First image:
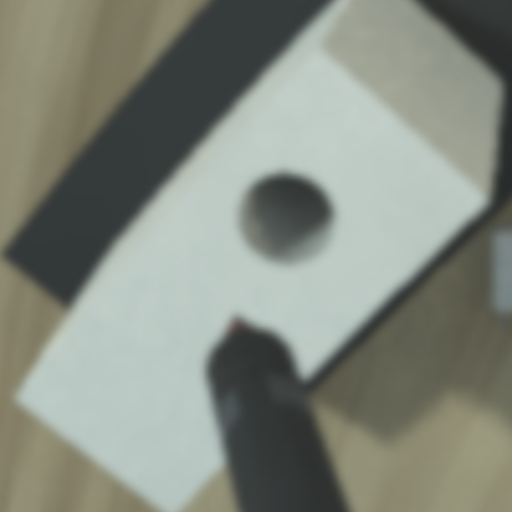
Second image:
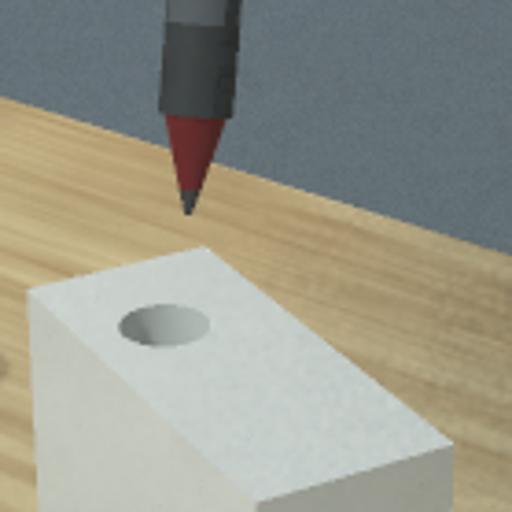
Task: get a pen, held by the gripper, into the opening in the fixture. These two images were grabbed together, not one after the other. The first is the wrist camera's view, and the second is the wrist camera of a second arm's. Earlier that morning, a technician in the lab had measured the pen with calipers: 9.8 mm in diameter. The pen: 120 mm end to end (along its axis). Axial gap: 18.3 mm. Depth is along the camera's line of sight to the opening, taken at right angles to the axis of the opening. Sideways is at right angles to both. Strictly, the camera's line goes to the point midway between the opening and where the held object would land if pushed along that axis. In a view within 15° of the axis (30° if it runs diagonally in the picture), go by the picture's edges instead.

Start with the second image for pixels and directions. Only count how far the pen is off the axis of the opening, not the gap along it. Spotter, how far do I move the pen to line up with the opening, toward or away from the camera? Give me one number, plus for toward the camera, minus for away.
-5 mm

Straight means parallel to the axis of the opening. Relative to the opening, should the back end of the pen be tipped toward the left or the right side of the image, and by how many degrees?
Toward the left side, 6 degrees

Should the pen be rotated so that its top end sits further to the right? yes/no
no

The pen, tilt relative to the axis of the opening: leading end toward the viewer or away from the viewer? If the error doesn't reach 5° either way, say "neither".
toward

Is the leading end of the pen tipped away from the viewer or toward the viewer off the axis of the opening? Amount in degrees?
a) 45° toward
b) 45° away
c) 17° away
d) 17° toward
d
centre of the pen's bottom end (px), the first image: [235, 317]
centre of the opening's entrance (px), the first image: [286, 219]
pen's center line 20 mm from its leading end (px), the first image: [259, 398]
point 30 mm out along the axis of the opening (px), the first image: [239, 325]
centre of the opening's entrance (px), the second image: [164, 325]
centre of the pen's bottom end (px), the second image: [188, 214]
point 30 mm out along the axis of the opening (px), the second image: [159, 117]
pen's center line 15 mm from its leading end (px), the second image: [196, 98]
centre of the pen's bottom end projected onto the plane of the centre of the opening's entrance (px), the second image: [190, 340]
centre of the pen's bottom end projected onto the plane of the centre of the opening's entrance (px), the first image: [264, 254]
